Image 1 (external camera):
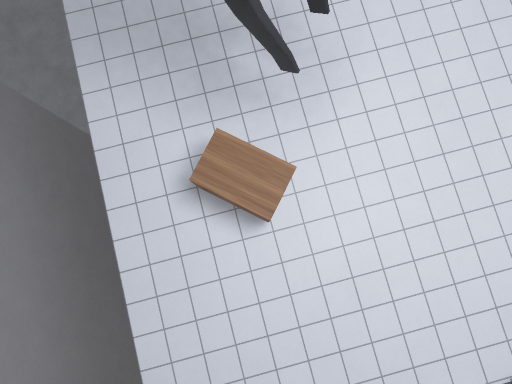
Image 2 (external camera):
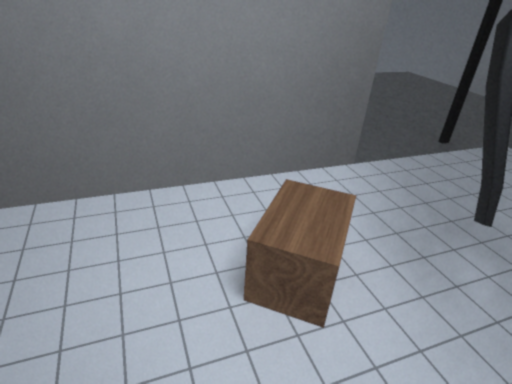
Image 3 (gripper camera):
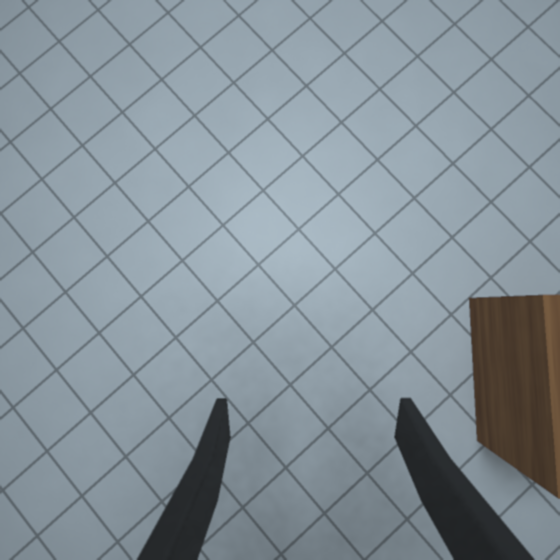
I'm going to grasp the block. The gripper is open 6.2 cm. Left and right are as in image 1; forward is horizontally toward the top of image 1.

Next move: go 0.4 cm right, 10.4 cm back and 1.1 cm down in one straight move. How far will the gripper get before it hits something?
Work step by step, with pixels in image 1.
Path of the gripper's tip: [305, 40] to [309, 150]
Height above the table: 8.0 cm to 6.8 cm
Nothing is in the way.
Answer: All the way
